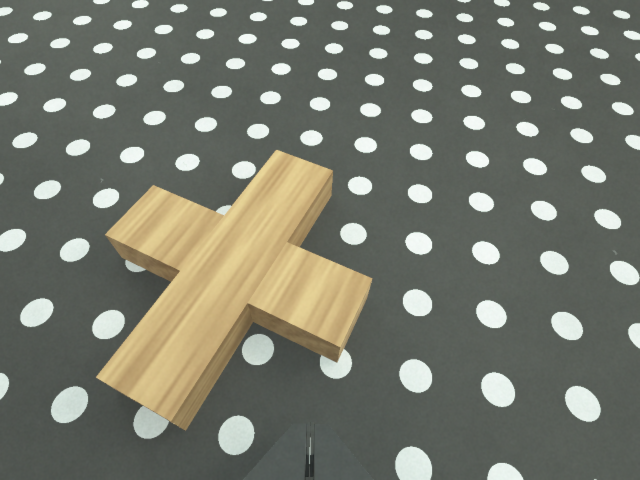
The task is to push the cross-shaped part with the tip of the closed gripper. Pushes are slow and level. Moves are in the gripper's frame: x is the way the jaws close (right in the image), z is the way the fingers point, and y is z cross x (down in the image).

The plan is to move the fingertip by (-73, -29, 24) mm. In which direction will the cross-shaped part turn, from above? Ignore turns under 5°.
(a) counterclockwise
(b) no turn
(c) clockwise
c
